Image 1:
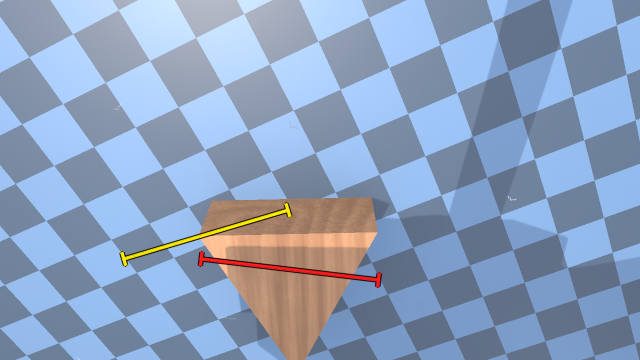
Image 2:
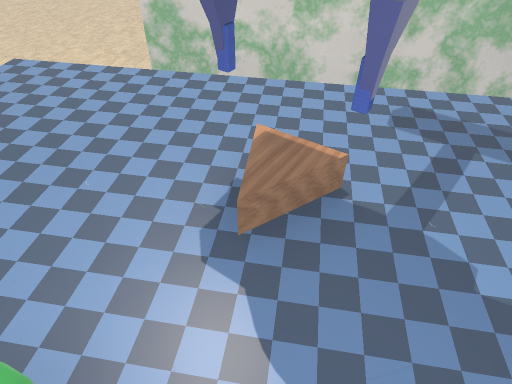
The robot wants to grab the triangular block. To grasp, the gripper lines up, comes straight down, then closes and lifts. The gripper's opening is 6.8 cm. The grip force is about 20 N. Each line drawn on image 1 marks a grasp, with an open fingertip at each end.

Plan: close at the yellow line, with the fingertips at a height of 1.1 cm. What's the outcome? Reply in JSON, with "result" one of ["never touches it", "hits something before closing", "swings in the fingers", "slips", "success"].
{"result": "hits something before closing"}
